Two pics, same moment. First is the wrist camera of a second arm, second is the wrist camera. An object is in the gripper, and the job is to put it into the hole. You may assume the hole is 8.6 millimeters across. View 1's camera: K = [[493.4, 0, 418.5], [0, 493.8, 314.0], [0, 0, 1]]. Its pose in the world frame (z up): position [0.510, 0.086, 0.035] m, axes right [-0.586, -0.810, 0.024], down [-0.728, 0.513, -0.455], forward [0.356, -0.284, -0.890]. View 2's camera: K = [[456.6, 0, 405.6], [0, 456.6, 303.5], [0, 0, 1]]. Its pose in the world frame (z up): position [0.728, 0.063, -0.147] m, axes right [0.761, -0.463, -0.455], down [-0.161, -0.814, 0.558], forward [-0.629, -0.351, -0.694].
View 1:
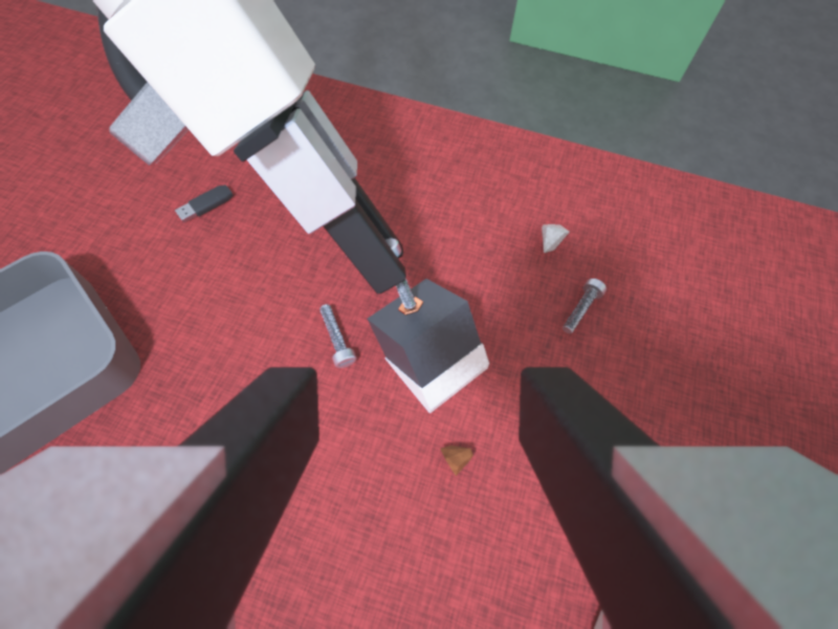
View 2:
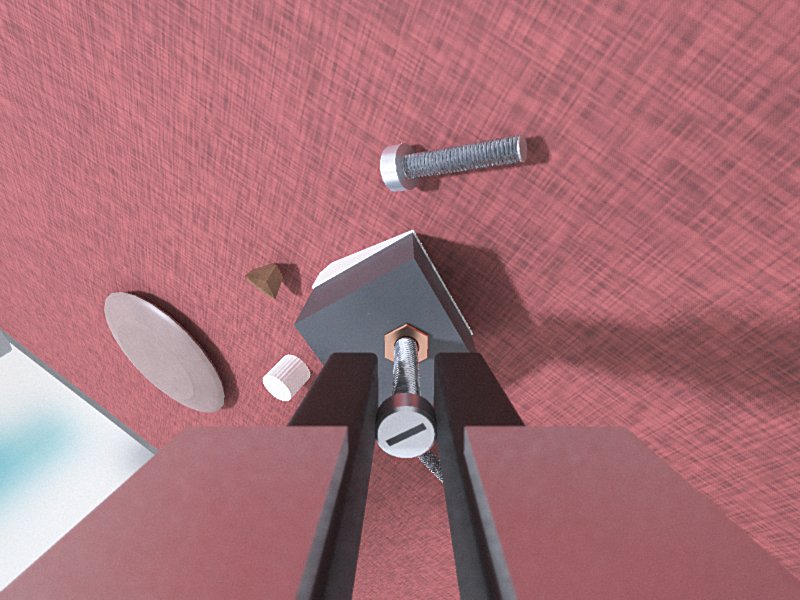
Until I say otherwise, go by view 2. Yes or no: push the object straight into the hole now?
Yes. It's lined up and straight, so push it straight in.
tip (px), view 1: [410, 305]
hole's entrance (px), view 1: [410, 305]
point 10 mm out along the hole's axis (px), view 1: [405, 292]
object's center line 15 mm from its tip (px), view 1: [402, 286]
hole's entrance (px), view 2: [406, 347]
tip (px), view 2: [406, 347]
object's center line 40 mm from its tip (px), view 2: [406, 420]
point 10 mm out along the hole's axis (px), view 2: [406, 362]
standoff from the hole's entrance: 0 mm
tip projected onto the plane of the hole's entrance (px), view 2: [406, 347]
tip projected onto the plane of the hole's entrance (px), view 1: [410, 305]
